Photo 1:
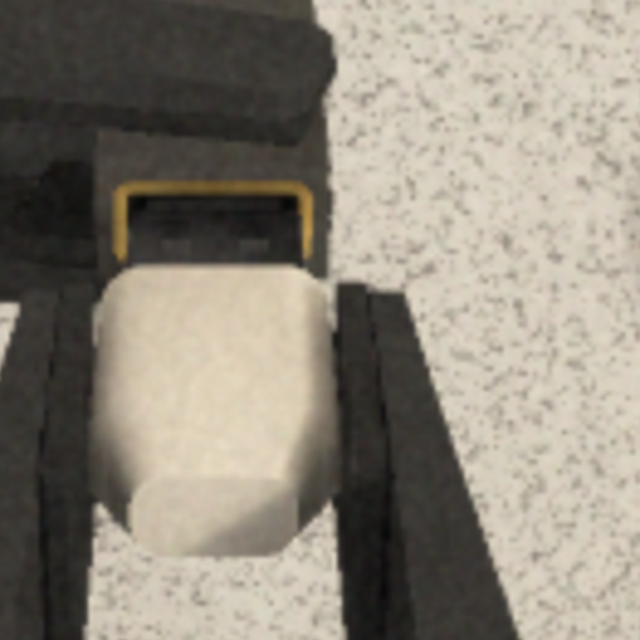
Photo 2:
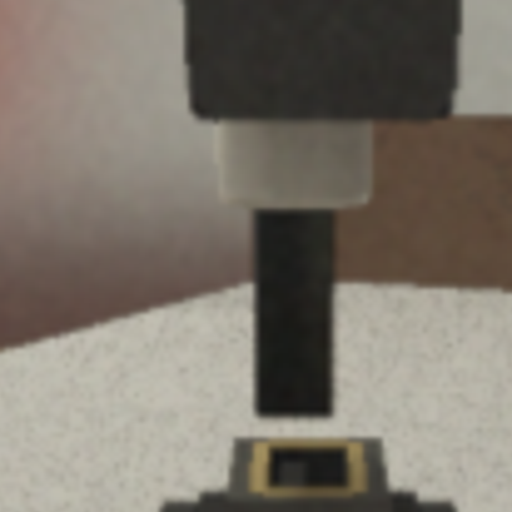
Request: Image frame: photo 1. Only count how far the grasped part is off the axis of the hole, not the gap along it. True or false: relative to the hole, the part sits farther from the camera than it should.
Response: False
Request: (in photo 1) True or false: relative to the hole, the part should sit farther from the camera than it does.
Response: True
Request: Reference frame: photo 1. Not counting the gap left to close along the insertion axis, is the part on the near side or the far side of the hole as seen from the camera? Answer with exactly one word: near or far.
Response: near
